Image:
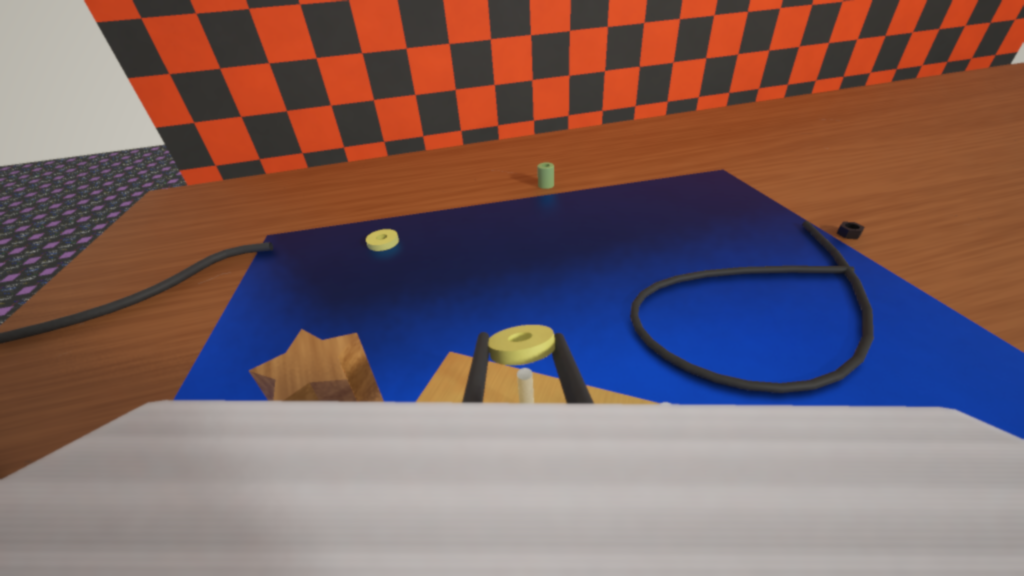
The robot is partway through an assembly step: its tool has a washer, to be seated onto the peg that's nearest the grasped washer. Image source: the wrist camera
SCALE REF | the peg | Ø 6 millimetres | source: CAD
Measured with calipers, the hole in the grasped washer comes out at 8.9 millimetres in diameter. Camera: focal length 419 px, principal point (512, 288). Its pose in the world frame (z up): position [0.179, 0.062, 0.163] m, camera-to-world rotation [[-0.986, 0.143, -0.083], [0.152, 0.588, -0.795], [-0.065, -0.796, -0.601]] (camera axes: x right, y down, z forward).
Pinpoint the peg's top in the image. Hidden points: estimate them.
(524, 373)
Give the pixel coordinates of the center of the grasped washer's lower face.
(522, 350)
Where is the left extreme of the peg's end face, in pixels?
(517, 374)
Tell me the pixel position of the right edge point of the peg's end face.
(532, 373)
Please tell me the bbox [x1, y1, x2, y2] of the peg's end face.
[517, 368, 532, 379]
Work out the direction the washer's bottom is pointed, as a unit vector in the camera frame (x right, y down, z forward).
[0.17, 0.96, 0.24]
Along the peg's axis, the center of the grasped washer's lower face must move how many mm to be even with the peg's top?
15.3 mm
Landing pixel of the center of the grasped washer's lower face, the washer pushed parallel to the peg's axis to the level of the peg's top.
(524, 379)
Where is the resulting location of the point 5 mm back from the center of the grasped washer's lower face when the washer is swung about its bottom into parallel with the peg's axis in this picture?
(521, 341)
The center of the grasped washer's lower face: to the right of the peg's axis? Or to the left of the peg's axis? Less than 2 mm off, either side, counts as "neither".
neither
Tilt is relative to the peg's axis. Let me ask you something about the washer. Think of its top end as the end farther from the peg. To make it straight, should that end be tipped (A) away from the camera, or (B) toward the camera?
B
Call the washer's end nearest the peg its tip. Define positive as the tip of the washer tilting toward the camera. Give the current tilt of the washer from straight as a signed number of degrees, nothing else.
23
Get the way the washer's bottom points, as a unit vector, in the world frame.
[-0.05, 0.40, -0.92]
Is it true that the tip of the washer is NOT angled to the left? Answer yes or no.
yes
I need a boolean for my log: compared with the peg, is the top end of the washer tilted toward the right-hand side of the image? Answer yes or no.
no
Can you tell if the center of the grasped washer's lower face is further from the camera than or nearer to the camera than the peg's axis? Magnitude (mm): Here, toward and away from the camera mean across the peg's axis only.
Nearer, 2.6 mm
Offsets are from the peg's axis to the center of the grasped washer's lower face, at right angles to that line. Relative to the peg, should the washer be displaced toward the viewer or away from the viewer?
Away from the viewer
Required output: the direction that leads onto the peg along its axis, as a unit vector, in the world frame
[0.00, 0.00, -1.00]
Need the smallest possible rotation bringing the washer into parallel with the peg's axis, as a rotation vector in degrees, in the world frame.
[-23, -3, 0]
